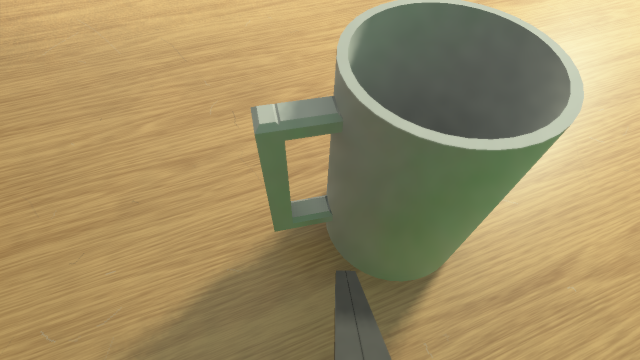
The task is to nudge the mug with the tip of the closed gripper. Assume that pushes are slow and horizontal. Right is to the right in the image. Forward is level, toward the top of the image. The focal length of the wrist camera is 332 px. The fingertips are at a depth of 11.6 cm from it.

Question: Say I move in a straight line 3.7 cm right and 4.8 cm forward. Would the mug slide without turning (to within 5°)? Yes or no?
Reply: No

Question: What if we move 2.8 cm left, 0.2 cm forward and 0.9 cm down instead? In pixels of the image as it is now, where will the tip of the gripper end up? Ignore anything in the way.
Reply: (268, 278)

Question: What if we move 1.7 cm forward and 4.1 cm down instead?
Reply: (336, 269)
